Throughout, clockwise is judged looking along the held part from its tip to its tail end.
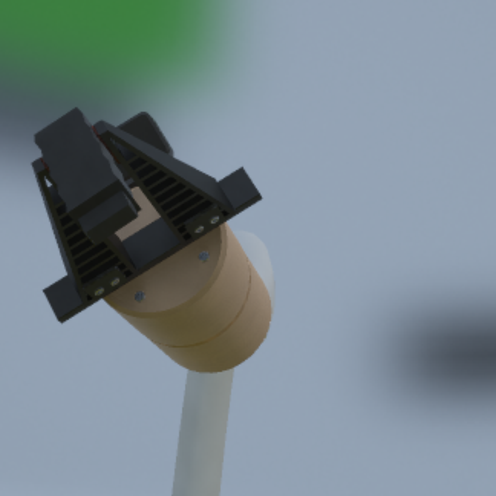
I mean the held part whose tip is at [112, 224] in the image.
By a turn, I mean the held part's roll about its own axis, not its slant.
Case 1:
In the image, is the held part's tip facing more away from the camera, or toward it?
toward
